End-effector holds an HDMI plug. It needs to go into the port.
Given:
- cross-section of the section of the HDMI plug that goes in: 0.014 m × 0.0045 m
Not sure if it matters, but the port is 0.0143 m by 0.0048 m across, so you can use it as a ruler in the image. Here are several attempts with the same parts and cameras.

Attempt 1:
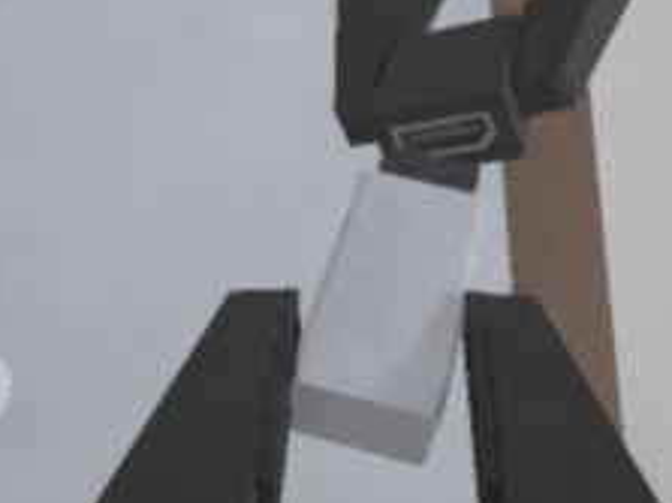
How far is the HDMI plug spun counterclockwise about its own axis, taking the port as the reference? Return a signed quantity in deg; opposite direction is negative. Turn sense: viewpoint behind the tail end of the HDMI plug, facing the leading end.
-27
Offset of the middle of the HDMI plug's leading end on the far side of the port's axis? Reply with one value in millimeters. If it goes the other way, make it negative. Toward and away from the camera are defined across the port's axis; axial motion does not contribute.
-1.7
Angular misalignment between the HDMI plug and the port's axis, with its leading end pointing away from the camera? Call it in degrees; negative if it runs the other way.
-2
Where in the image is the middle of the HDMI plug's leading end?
(431, 166)
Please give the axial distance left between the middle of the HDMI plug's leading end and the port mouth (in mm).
9.7 mm

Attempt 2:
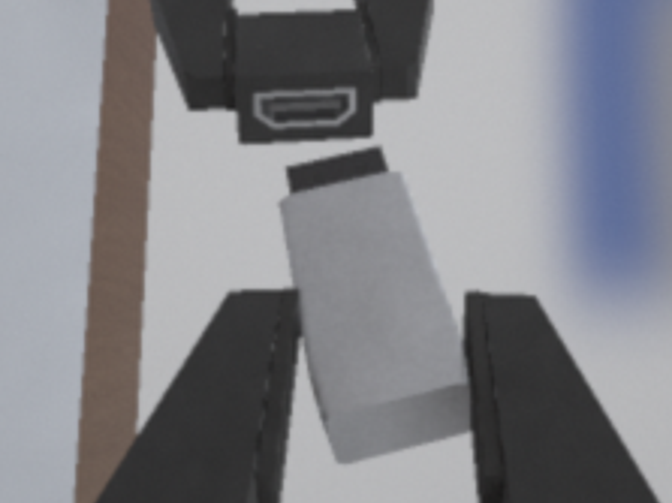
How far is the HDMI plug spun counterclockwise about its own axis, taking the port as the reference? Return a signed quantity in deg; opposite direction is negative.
+8
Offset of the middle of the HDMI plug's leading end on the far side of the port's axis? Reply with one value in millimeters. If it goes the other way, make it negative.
+0.5
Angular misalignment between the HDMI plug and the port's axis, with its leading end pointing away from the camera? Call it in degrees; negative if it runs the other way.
-7
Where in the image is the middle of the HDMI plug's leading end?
(334, 166)
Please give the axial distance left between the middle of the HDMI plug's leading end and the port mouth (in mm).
16.5 mm

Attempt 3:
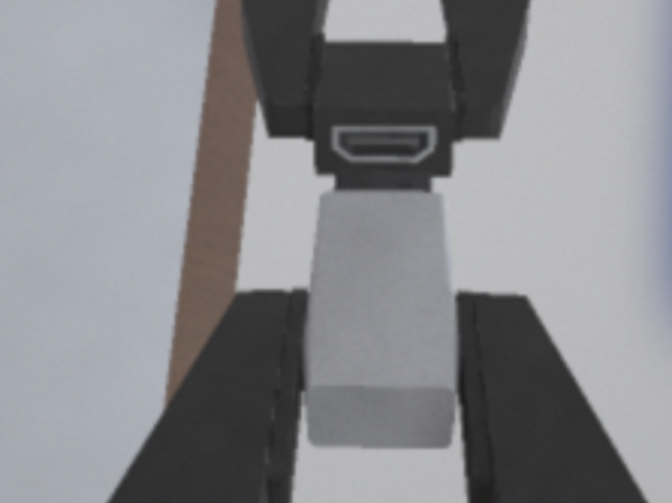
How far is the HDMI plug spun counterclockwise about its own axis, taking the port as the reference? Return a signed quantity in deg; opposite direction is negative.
0
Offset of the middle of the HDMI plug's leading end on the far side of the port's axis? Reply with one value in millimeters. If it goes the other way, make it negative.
0.0
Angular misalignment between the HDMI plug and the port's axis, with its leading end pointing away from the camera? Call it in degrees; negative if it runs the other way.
0
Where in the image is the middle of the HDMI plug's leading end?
(383, 182)
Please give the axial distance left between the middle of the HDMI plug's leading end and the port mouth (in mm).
10.6 mm

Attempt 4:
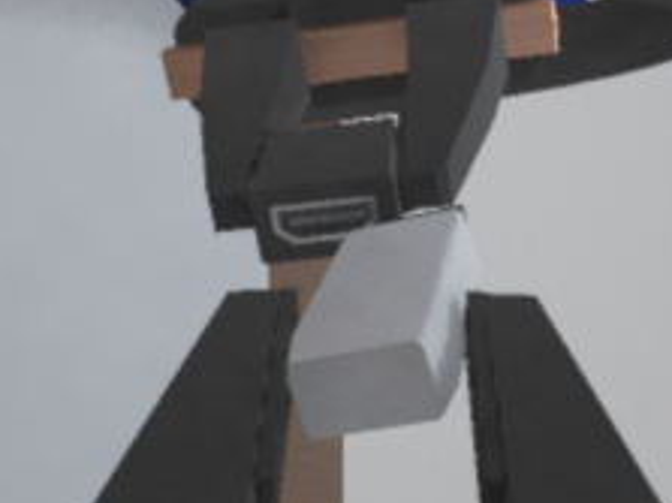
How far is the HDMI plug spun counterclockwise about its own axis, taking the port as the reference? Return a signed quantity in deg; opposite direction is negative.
+9
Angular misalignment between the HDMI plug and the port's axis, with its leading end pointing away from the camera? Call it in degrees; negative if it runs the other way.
+4
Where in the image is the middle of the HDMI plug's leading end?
(422, 227)
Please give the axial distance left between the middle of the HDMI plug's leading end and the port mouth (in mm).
1.2 mm

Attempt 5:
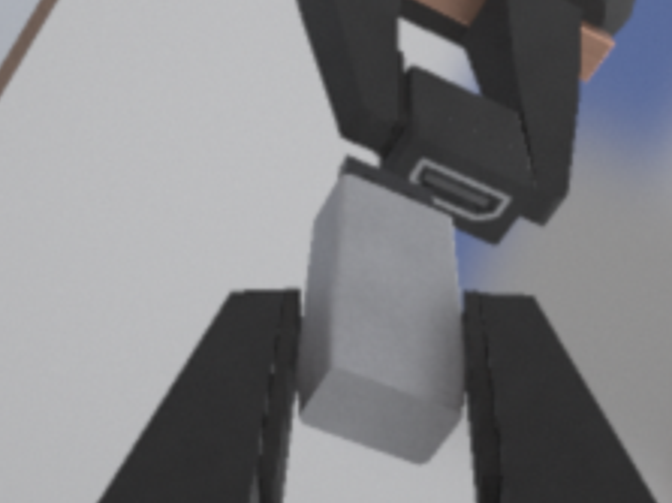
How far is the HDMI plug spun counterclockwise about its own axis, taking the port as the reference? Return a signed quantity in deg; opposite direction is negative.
+1
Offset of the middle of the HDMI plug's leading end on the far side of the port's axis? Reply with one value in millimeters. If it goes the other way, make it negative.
-7.5
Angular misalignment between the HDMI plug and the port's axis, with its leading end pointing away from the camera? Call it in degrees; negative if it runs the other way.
0
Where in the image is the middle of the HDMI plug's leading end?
(383, 182)
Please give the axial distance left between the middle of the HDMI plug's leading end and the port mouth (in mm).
7.0 mm

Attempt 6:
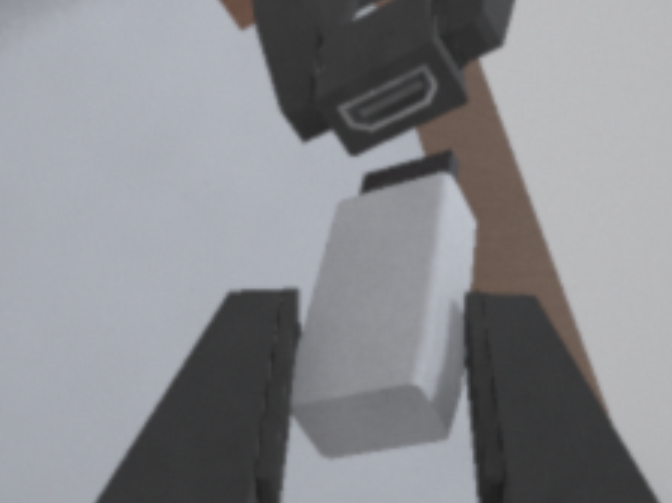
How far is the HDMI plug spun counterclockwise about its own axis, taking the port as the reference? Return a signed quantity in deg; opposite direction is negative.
-5
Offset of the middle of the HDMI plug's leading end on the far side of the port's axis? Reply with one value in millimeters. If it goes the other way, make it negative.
+2.5
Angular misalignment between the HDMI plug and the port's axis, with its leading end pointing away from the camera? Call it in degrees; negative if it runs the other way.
-4
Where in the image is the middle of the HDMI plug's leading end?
(413, 171)
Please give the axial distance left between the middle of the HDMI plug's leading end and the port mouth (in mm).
16.3 mm

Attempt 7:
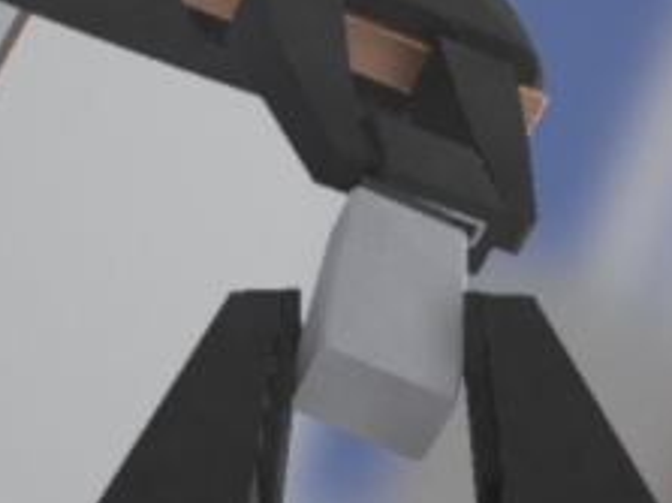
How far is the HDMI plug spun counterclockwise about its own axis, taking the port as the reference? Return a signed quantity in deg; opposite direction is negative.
+1
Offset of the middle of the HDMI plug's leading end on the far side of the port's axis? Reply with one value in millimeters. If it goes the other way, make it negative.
-9.4
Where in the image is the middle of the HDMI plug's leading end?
(401, 205)
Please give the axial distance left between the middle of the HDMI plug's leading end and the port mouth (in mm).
7.7 mm
